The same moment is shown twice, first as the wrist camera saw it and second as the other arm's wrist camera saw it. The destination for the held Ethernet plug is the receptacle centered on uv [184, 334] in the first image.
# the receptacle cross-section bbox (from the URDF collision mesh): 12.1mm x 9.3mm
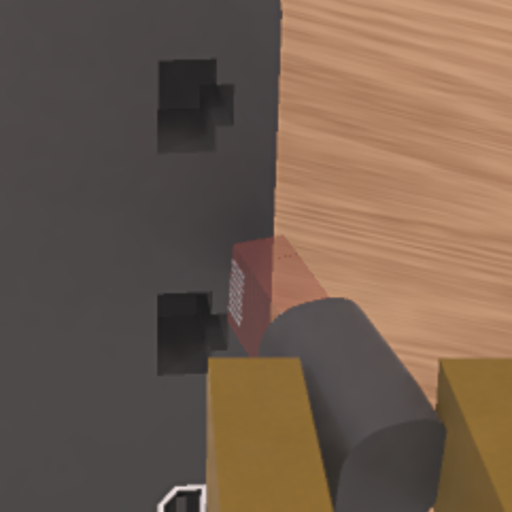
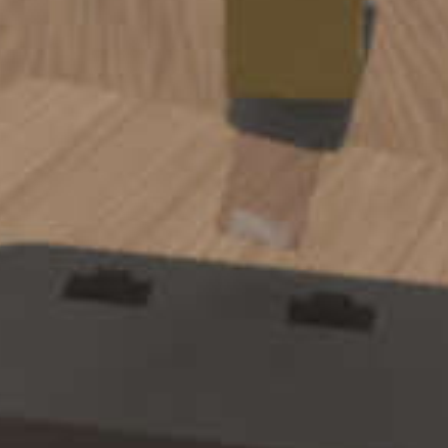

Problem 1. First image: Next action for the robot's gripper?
Tilt the held Ethernet plug's tail end 11° left and 13° towards the camera, pivoting on its tip. Move the held Ethernet plug 10.4 mm left and 9.2 mm away from the camera. Then guide it straight in.
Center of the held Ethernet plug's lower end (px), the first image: (254, 277)
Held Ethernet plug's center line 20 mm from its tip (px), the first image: (326, 385)
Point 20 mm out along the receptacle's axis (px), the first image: (204, 425)
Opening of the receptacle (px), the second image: (331, 314)
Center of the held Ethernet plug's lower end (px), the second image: (256, 236)
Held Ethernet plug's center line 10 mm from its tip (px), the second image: (274, 169)
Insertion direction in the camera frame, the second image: [-0.02, 0.84, 0.54]
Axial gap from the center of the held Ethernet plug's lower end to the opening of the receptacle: 6.7 mm
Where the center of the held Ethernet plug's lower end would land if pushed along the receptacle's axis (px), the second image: (253, 277)
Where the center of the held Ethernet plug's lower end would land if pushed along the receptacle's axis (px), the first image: (245, 251)
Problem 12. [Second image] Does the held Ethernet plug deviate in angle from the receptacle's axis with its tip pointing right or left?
Left
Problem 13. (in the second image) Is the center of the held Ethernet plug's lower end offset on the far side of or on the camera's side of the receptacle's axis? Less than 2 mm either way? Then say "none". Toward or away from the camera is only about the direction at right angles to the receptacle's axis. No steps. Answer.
Far side
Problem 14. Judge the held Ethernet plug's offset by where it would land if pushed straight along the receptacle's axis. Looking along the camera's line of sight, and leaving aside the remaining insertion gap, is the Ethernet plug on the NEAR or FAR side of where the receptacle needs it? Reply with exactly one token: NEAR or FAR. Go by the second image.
FAR
